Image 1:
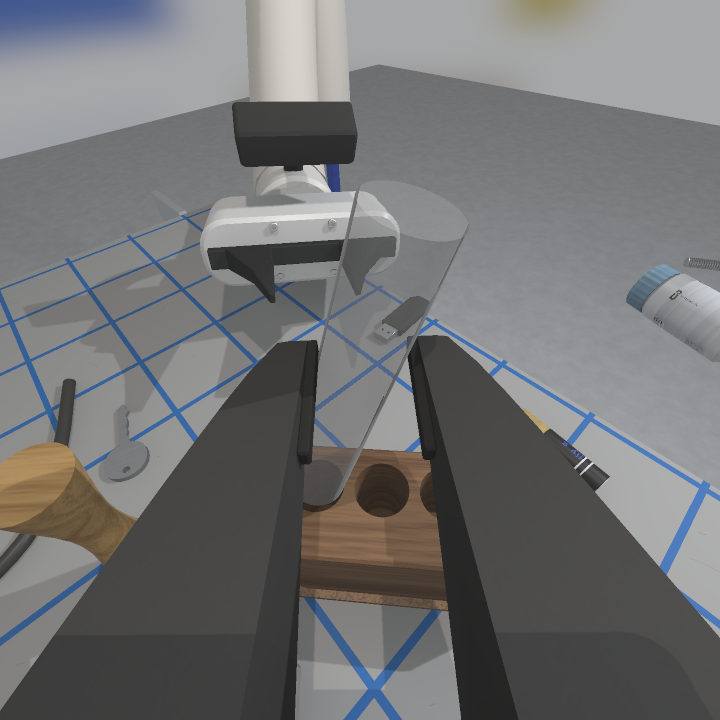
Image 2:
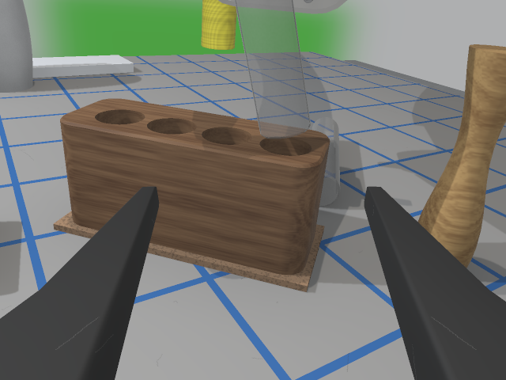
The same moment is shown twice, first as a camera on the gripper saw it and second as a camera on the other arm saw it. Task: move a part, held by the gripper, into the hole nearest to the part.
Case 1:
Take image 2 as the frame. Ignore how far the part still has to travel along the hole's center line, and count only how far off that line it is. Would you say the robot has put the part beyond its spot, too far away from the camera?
Yes
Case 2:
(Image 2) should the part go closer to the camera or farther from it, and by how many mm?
closer to the camera, 0.7 mm
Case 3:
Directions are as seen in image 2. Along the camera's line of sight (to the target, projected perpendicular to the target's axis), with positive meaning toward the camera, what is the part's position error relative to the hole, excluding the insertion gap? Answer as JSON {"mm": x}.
{"mm": -0.7}
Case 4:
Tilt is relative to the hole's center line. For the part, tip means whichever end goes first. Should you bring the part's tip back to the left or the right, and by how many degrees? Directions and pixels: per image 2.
The left, 15°
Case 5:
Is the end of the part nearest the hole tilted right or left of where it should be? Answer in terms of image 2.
right
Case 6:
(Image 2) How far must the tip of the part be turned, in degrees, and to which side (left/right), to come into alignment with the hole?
15 degrees, left
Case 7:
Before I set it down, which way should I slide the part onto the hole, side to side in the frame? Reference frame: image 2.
Right
